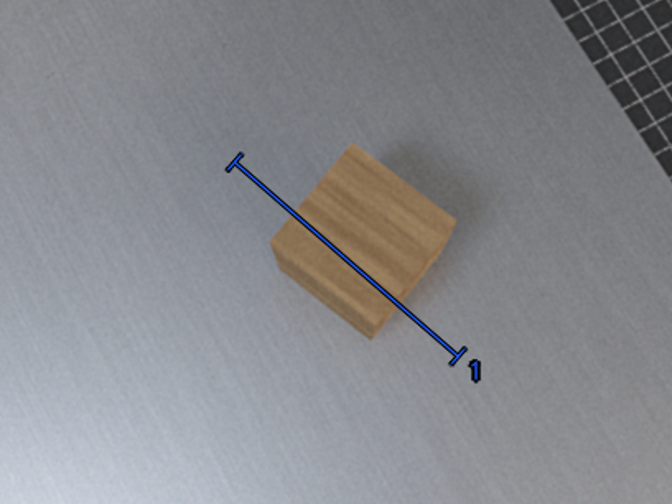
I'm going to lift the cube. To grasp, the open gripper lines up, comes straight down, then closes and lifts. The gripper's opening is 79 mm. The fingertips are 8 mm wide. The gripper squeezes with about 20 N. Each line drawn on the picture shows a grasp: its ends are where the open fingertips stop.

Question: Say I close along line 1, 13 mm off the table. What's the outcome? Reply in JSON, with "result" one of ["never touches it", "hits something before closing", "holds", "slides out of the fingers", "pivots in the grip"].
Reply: {"result": "holds"}
